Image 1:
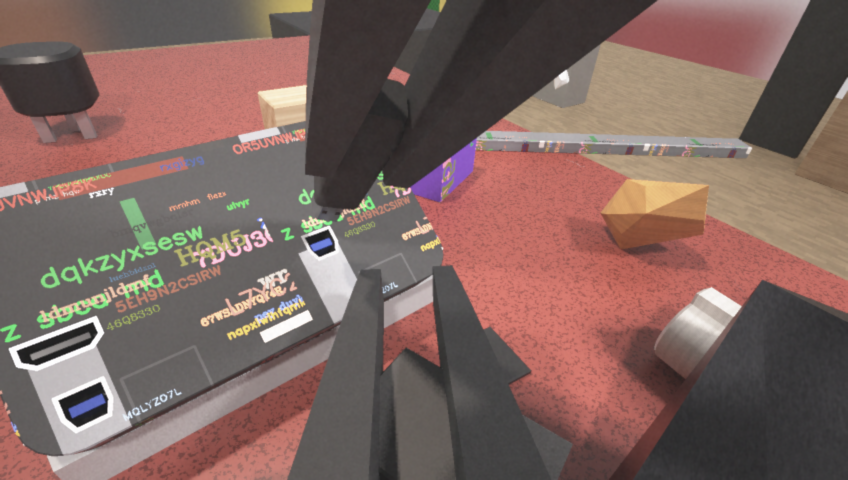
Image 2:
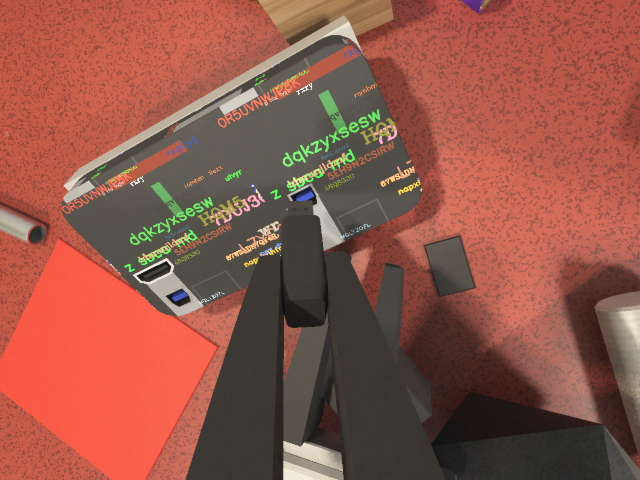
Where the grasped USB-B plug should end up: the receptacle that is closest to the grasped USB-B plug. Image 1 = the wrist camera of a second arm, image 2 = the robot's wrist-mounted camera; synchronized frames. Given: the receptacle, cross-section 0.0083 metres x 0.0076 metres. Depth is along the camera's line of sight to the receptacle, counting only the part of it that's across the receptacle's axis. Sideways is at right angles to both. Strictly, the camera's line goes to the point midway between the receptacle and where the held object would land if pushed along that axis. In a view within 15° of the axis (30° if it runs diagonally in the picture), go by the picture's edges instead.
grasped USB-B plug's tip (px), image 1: (326, 209)
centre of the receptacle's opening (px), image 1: (322, 243)
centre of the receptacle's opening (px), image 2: (305, 199)
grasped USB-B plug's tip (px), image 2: (300, 210)
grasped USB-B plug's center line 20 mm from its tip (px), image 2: (302, 244)
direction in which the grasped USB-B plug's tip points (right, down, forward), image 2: [-0.06, -0.55, 0.83]
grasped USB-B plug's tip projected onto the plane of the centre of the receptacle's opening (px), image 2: (299, 188)
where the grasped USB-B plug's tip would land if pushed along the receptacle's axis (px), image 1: (315, 230)
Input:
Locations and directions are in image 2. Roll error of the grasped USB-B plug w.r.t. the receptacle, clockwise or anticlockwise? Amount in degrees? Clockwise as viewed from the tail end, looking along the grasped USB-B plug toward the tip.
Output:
clockwise, 26°
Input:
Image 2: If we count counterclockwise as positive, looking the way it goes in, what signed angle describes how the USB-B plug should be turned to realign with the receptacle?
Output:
26°
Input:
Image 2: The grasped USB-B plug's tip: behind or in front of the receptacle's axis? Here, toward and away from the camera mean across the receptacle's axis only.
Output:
in front
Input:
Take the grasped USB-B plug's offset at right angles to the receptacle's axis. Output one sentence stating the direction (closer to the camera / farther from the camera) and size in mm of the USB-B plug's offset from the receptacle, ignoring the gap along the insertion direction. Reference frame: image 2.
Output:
The USB-B plug is 4.4 mm closer to the camera.
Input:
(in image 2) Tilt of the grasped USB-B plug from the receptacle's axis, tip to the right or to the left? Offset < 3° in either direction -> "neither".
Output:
neither
